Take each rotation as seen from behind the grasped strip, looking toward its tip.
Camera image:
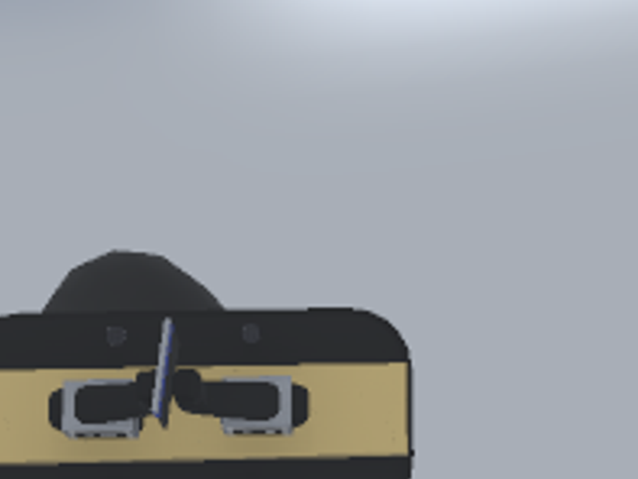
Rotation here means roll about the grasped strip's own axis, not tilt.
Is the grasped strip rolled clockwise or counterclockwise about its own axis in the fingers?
Counterclockwise
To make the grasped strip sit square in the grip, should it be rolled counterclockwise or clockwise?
Clockwise
